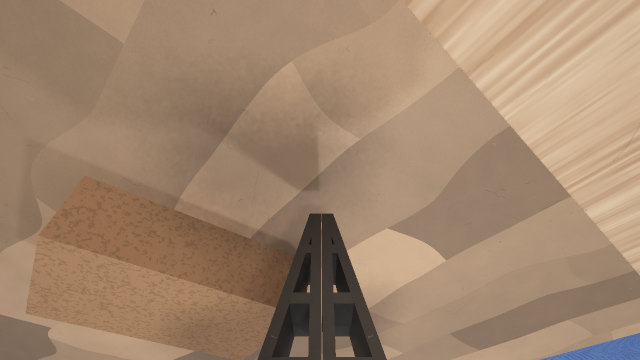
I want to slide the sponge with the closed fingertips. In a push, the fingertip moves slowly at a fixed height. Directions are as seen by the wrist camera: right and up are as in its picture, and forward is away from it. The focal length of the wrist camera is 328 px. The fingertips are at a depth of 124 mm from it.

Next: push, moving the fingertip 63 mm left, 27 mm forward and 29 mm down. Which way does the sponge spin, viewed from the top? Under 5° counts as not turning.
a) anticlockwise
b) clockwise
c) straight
c

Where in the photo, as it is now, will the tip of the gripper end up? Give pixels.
[185, 282]

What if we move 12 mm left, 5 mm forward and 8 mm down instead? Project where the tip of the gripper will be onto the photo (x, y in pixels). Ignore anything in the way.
[291, 248]
